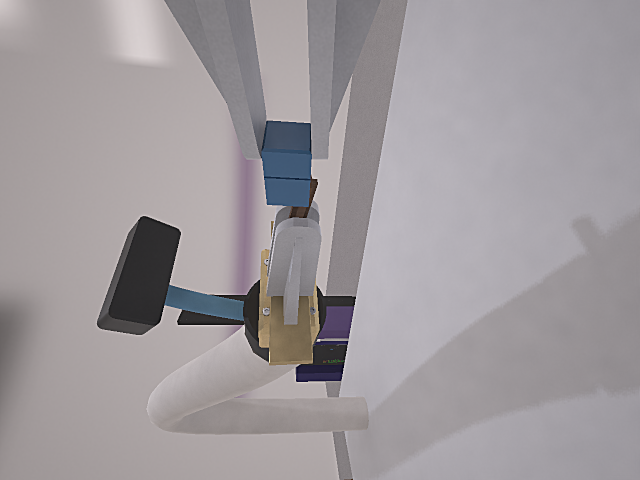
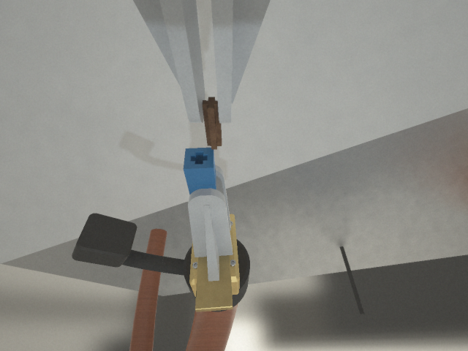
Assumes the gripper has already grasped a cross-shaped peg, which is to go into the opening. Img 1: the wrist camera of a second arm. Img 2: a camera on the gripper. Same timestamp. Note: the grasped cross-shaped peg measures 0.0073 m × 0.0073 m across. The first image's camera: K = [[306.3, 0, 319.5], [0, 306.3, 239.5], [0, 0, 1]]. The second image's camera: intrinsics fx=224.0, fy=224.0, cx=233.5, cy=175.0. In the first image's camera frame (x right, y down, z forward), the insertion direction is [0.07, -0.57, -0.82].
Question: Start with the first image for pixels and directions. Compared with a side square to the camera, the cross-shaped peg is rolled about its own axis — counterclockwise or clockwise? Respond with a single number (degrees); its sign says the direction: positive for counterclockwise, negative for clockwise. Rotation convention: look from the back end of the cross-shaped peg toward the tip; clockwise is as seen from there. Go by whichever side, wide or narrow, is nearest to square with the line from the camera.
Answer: -15

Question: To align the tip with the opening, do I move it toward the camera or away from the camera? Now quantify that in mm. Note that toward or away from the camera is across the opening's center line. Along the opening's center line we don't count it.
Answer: toward, 7.9 mm

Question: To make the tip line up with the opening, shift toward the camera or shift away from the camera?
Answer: toward

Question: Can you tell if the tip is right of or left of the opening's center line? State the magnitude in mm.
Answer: right, 7.3 mm

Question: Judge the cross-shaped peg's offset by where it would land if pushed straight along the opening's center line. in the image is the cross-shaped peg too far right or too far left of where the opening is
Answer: too far right
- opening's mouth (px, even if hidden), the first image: (289, 190)
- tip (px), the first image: (308, 180)
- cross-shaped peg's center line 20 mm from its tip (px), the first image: (299, 212)
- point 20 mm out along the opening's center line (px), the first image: (289, 224)
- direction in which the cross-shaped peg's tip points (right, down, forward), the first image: [0.24, -0.55, -0.80]
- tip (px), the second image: (214, 144)
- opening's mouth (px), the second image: (199, 157)
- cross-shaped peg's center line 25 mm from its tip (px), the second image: (211, 106)
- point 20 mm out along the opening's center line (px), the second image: (193, 125)
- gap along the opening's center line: 2.1 mm
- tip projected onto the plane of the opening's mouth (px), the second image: (215, 147)
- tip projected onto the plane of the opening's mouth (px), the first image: (308, 176)

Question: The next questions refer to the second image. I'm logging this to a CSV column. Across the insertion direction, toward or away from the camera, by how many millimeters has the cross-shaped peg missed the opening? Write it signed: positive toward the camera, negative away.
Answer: -6.3
